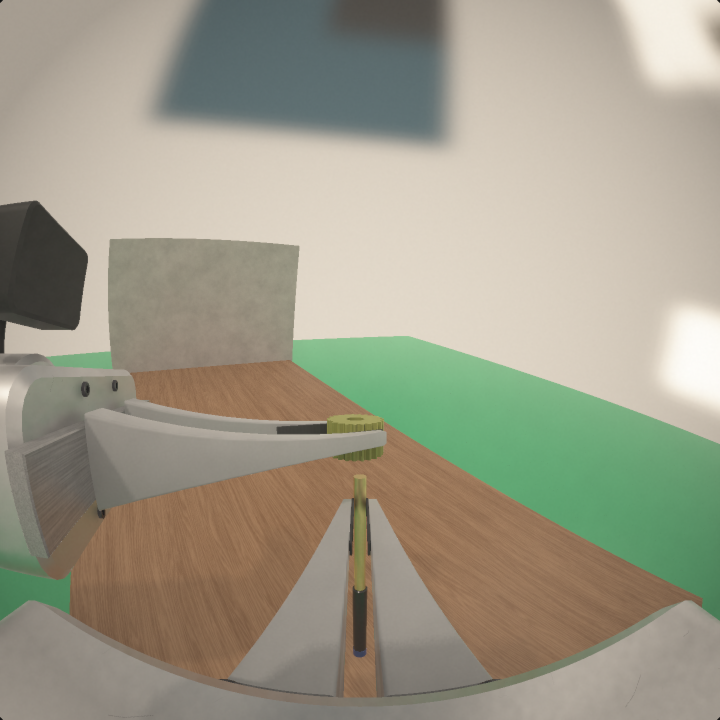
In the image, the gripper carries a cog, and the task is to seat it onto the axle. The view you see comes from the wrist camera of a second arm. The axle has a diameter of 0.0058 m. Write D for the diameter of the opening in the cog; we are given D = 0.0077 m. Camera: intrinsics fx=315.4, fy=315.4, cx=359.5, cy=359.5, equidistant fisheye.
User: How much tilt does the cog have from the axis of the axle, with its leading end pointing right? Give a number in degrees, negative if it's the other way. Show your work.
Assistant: Leading end at (355,452)
10 mm back along its center line: (355,431)
If it were straight, that would be at (355,431)
The difference has a component of 0.2 px right
At about 2.3 px/mm, that's 0.2 / 2.3 = 0.1 mm
Its rear end leans asin(0.1 / 10) = 1° that way, so its leading end points left
=> -1
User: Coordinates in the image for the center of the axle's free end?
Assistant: (360,476)
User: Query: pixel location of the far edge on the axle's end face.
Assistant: (359,474)
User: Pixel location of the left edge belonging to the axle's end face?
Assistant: (353,476)
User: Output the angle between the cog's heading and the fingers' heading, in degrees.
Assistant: 90°
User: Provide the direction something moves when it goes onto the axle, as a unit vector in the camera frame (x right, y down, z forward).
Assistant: [0.00, 1.00, 0.00]
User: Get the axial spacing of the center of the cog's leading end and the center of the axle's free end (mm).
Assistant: 11.0 mm
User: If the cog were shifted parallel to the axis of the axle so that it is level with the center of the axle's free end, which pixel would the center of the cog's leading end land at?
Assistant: (355,475)
